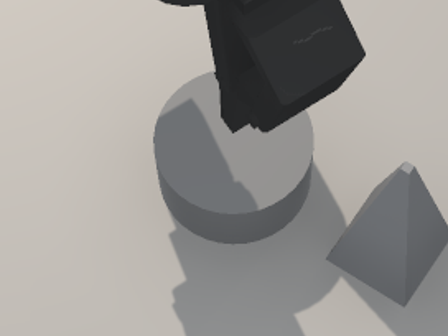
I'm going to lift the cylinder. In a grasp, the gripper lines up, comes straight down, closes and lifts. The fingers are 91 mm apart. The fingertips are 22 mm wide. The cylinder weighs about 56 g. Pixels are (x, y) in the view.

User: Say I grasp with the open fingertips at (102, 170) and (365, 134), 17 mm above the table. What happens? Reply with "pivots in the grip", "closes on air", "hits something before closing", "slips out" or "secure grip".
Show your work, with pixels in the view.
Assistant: Way in: clear.
The fingers overlap it by 11 mm from their tips.
Width at the pads: 53 mm
Once gripped, the pads press on it head-on.
Weight: about 56 g
Center of mass: (234, 156), 1 mm horizontally from the middle of where it's gripped
The pads can hold that.
Answer: secure grip
